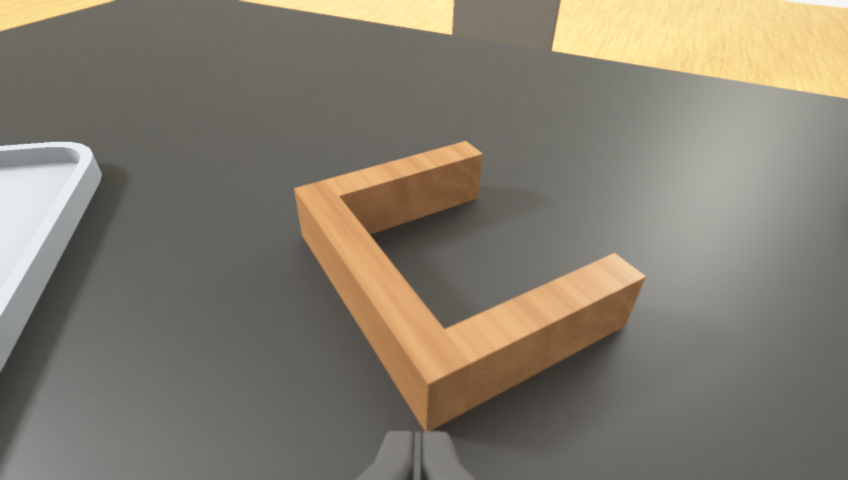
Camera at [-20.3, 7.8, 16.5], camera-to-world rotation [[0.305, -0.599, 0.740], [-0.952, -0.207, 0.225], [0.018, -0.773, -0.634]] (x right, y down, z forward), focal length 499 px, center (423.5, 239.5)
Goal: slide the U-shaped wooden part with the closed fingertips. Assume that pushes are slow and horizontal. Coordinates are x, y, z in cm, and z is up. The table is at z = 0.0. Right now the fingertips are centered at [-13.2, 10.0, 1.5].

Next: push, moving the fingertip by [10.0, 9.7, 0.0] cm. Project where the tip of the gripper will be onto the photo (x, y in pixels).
[295, 216]

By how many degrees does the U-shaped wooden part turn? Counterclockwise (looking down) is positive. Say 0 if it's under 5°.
0

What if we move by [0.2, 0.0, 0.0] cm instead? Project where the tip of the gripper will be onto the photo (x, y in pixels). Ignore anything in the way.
[419, 456]
